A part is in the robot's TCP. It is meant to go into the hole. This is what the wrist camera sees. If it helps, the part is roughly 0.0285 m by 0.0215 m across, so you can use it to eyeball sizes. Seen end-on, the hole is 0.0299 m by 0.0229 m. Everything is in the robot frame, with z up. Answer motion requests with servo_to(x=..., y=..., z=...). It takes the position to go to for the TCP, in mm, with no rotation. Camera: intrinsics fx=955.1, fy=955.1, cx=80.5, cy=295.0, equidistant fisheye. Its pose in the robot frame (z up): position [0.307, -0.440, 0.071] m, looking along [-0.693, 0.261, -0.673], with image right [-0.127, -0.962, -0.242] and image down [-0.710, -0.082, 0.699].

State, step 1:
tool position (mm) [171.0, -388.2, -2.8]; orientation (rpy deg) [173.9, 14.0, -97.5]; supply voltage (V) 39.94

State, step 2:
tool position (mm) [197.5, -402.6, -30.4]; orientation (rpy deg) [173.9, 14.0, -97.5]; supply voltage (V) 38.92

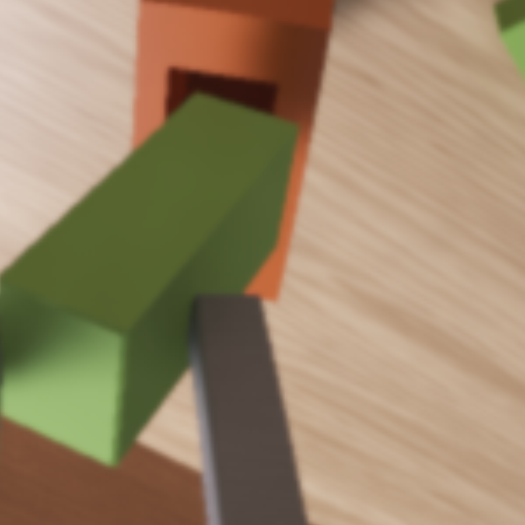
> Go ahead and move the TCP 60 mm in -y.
servo_to(x=197.5, y=-462.6, z=-30.4)

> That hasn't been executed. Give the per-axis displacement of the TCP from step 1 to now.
[26.5, -14.4, -27.6]

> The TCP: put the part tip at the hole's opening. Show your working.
Now at [197.5, -402.6, -30.4]
Move by [-1.4, 6.7, -13.9]
x: 197.5 - 1.4 = 196.1
y: -402.6 + 6.7 = -395.9
z: -30.4 - 13.9 = -44.3
Answer: servo_to(x=196.1, y=-395.9, z=-44.3)
